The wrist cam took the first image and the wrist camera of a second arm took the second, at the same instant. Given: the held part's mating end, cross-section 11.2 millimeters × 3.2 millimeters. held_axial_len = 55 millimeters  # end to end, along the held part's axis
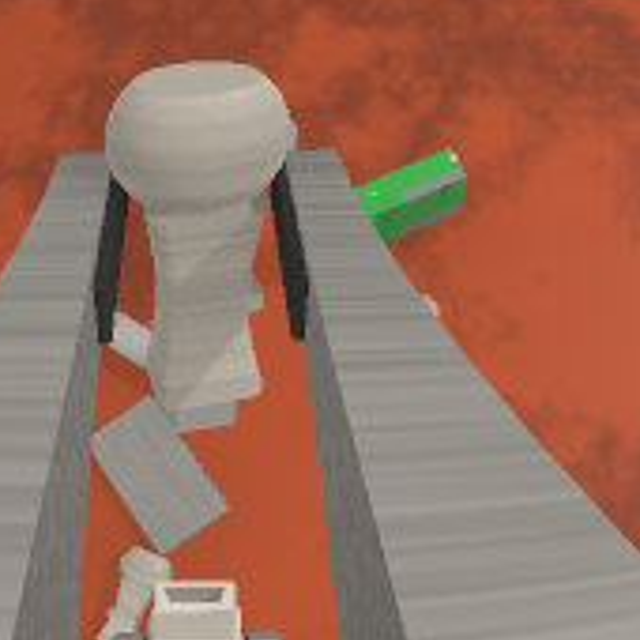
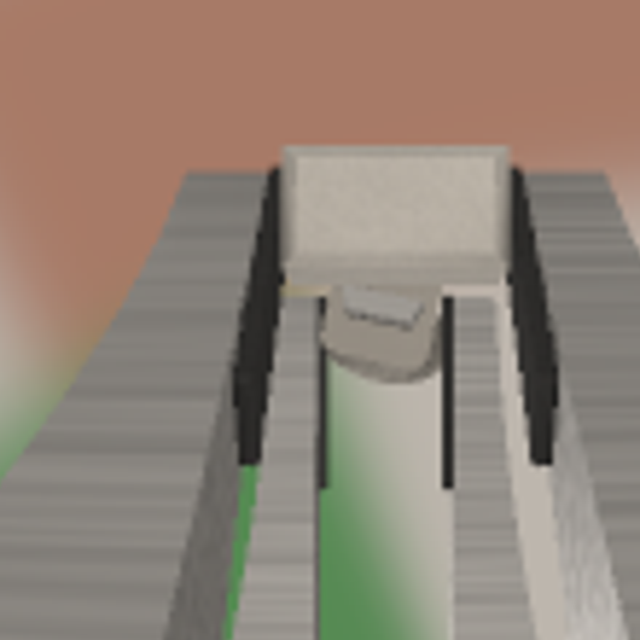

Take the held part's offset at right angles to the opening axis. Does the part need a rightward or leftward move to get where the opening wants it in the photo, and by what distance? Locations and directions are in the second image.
Rightward, 2.0 mm
